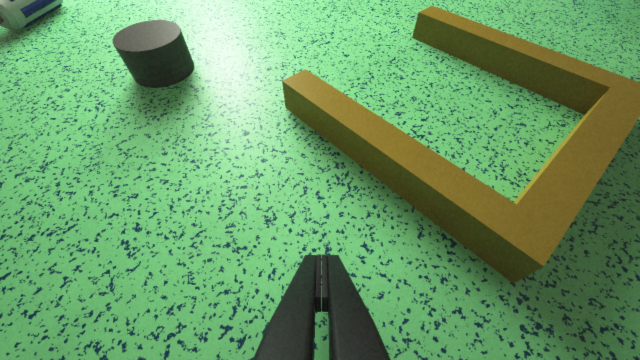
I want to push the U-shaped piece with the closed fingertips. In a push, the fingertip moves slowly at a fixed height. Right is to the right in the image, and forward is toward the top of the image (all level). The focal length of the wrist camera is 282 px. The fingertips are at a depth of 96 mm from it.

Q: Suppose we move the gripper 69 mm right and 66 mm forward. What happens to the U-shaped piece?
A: It slides along with almost no turn.
